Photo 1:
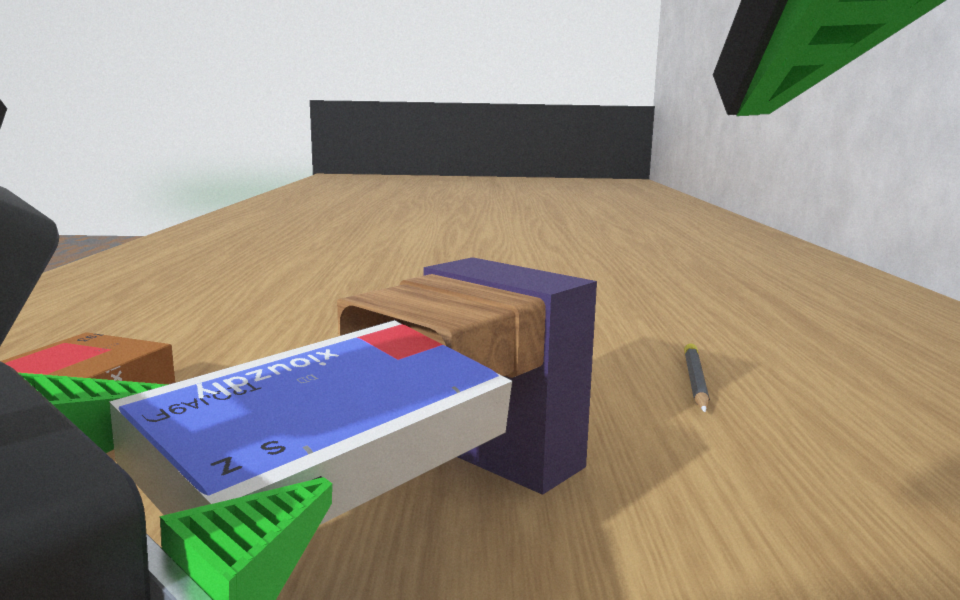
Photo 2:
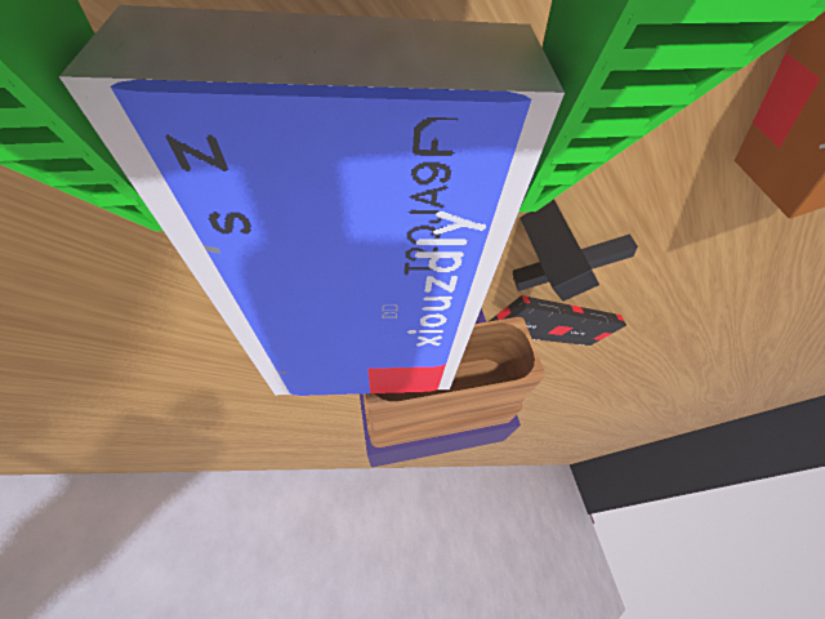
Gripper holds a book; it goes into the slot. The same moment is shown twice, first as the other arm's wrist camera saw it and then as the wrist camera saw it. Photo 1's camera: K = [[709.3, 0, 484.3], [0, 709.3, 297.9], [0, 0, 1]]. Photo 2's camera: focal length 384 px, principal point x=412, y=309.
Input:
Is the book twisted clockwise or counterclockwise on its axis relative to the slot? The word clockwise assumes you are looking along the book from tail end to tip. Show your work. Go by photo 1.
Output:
Across its tip, its midline runs from x=443, y=396 to x=448, y=348
Matched to the slot, that would run from x=446, y=397 to x=445, y=346
So it's rolled about 8° clockwise
Answer: Clockwise

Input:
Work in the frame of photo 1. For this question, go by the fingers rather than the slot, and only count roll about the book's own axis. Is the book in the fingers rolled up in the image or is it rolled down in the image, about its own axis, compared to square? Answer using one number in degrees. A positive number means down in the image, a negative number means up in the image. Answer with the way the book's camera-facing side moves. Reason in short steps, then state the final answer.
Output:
Across its tip, its midline runs from x=443, y=396 to x=448, y=348
Square in the fingers, that would run from x=444, y=397 to x=447, y=347
So it's rolled about 2° down in the image
Answer: 2

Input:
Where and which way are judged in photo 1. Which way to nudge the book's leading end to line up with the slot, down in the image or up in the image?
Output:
Up

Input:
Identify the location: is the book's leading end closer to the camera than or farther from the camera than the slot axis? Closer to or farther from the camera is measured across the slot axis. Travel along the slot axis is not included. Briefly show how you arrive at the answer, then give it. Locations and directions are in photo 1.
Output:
Photo 1: tip at x=445, y=372, slot at x=390, y=345
Photo 2: tip at x=365, y=365, slot at x=451, y=359
Let g be the gap along the axis, d the offset away from photo 1's camera, and s the offset downward in photo 1
s ≈ 17.1 mm
In photo 1 it looks -17.2 mm out along the axis: 0.78 g + 0.62 d - 0.02 s = -17.2
In photo 2 it looks -30.3 mm across the axis (right is positive): 0.57 d - 0.82 s = -30.3
Solving: g = 1.1 mm, d = -28.6 mm
Answer: Closer

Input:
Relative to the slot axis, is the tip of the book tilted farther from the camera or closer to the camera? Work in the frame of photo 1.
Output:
Closer
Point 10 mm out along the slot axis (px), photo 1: x=371, y=351
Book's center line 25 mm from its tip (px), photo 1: x=395, y=391
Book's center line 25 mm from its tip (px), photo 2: x=362, y=334
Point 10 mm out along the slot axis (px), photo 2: x=454, y=349
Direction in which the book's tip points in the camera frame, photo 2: [-0.06, 0.54, 0.84]
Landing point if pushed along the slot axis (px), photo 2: x=365, y=367
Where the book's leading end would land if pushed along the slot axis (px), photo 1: x=448, y=371

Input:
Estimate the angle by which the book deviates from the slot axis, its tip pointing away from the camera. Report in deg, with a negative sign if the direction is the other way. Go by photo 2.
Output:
-2

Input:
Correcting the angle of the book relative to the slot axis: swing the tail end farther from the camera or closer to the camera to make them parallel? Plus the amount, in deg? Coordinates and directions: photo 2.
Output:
2 degrees closer
